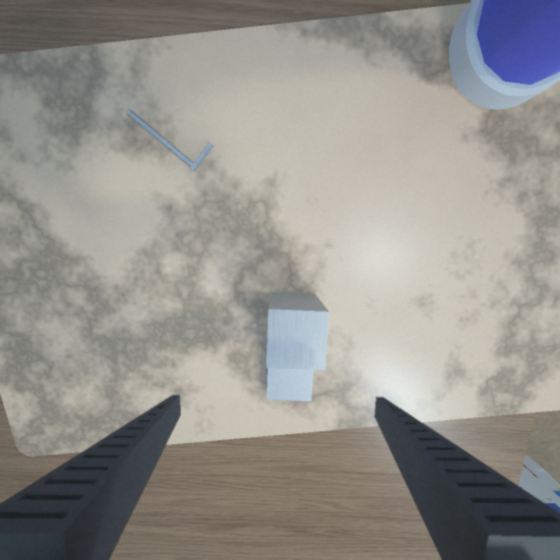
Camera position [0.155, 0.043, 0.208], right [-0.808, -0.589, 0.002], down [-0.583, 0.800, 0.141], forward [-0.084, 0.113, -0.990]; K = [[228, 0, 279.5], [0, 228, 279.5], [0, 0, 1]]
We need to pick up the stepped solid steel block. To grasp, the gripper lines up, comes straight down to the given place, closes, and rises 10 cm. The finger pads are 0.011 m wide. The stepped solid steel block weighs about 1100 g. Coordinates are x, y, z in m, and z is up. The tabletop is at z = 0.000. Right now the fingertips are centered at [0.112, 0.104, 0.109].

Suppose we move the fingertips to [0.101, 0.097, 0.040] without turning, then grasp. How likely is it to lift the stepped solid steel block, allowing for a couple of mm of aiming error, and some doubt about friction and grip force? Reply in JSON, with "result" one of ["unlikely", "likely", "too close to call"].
{"result": "likely"}

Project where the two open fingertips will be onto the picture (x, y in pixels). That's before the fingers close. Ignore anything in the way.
[235, 345] and [354, 346]

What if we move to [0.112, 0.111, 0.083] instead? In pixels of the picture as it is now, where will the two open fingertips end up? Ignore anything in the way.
[193, 383] and [349, 384]

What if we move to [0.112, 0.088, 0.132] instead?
[176, 417] and [427, 419]
